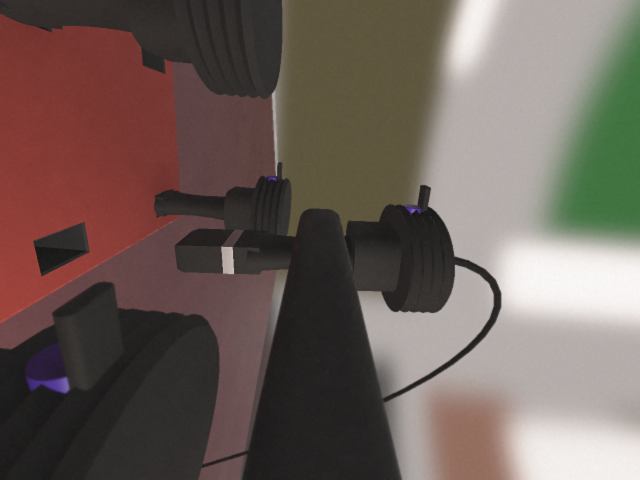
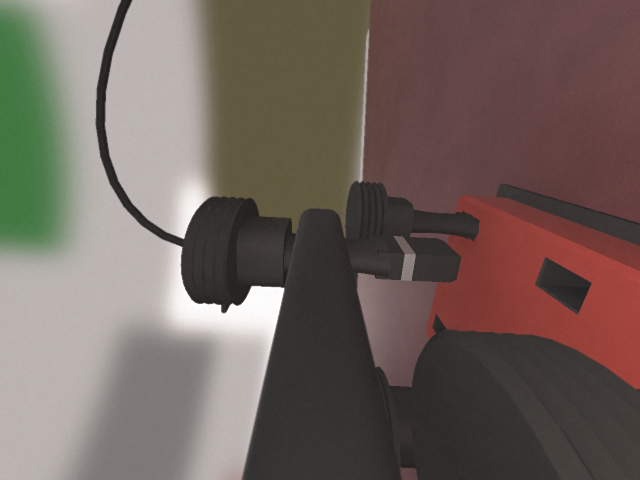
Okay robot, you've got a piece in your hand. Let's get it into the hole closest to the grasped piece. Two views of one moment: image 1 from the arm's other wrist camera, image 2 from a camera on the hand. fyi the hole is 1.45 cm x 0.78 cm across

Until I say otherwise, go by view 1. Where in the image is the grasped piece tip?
(184, 248)

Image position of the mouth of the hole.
(64, 247)

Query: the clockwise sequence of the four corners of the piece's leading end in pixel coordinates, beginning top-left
(174, 245), (191, 230), (194, 251), (177, 268)

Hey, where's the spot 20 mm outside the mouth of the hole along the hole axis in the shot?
(144, 254)

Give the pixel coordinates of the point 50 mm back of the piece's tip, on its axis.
(361, 254)

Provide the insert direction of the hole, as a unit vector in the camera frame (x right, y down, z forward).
[-1.00, -0.09, -0.02]

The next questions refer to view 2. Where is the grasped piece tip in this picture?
(450, 259)

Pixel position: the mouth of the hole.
(560, 283)

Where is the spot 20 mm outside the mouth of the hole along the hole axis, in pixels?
(487, 278)

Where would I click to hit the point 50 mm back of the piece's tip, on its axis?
(275, 250)

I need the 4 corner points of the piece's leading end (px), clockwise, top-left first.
(444, 241), (461, 257), (456, 279), (440, 261)

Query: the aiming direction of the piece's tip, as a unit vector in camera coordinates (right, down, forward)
[1.00, 0.05, 0.00]

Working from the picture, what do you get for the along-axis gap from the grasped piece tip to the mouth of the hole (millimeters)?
26.6 mm

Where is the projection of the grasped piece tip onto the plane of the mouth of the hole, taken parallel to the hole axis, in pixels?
(539, 266)

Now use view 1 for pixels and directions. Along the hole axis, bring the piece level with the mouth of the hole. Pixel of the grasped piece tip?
(89, 240)

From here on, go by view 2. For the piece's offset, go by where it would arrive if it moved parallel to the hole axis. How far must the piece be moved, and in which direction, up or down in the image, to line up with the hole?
4.4 mm down

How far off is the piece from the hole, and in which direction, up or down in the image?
4.4 mm up

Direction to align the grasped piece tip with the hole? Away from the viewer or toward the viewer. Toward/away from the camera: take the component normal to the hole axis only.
toward

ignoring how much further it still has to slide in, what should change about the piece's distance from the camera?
make it closer

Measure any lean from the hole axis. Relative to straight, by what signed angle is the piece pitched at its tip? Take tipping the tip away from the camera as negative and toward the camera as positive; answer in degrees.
+3°

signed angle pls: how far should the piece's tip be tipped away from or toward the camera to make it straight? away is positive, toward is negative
+3°

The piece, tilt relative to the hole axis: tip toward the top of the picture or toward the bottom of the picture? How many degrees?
up, 2°

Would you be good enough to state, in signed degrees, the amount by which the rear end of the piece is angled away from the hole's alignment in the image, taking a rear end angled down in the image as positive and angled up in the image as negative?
+2°

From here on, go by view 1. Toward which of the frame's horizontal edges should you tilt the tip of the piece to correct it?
Toward the top edge

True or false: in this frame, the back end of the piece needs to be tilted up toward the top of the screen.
False
